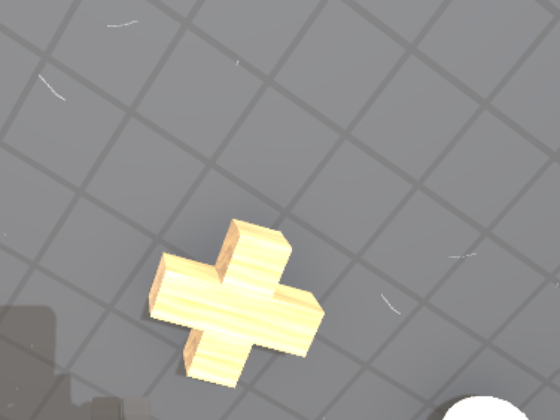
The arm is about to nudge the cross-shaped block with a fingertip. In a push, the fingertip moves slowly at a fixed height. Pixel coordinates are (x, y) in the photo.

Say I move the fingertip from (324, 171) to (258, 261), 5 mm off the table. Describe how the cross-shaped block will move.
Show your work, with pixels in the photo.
In the photo, it goes mostly down.
The center of mass is at (233, 304). Projected to the push's height, it's at (231, 298).
The push's line passes through the center of mass.
Pushing down, through the center of mass, slides it with almost no turn.
Answer: It slides along with almost no turn.
